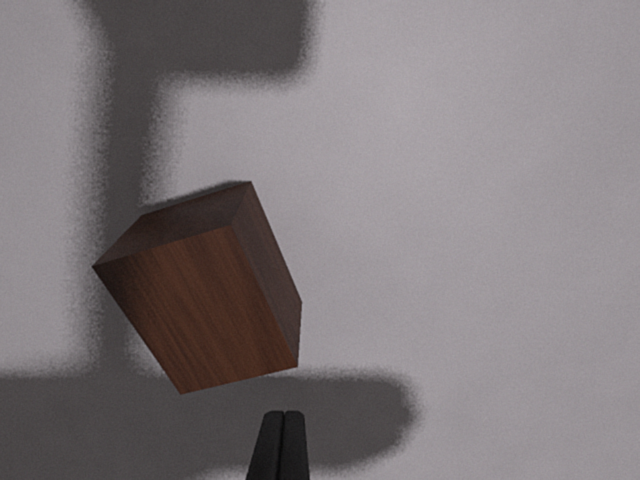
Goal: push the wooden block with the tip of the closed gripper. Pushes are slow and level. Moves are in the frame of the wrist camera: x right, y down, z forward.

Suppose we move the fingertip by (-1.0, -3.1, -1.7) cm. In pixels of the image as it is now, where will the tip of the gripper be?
(243, 332)

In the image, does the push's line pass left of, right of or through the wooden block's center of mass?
Through it

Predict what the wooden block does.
It slides along with almost no turn.

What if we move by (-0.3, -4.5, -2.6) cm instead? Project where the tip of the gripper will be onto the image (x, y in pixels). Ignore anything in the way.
(265, 284)
